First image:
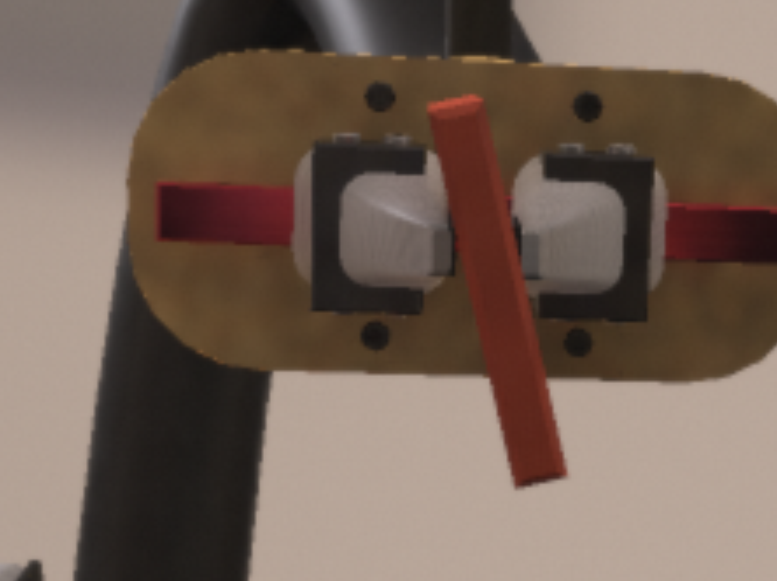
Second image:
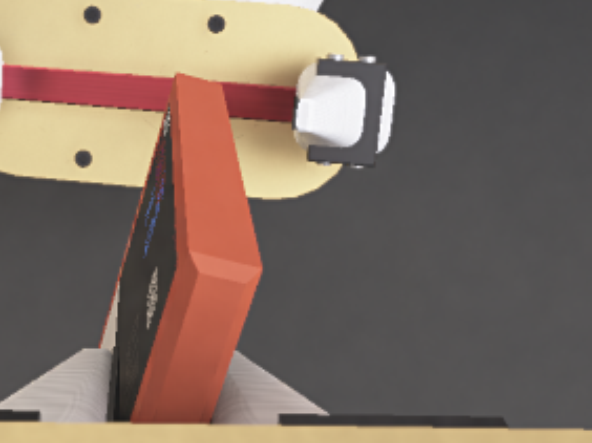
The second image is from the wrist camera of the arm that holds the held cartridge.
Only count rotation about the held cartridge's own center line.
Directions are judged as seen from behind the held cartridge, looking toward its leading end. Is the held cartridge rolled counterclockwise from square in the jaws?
no
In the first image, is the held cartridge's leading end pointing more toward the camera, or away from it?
toward
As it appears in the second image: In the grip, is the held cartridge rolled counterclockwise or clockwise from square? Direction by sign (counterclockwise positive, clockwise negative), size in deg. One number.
-14.6
